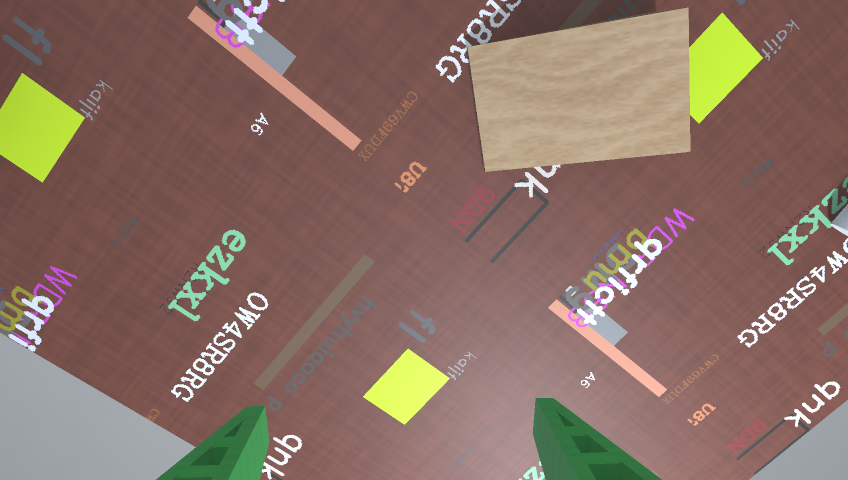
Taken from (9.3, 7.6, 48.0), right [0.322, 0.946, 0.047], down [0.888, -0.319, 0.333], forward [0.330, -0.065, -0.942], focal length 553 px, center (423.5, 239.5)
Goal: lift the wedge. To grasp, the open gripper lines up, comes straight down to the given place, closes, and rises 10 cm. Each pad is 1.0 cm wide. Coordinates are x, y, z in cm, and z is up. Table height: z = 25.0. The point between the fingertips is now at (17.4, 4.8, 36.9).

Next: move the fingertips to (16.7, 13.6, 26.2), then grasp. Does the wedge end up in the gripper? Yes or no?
No

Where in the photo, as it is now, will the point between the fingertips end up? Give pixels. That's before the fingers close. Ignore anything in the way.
(597, 175)

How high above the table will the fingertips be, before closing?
1.2 cm

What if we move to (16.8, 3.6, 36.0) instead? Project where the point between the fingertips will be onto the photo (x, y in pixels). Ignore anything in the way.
(346, 395)

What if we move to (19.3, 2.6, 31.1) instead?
(359, 377)

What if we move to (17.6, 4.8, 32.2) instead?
(403, 332)

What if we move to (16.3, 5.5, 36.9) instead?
(415, 377)

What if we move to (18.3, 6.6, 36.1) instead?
(479, 407)

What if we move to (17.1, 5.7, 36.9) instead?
(431, 403)

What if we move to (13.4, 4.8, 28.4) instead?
(363, 185)
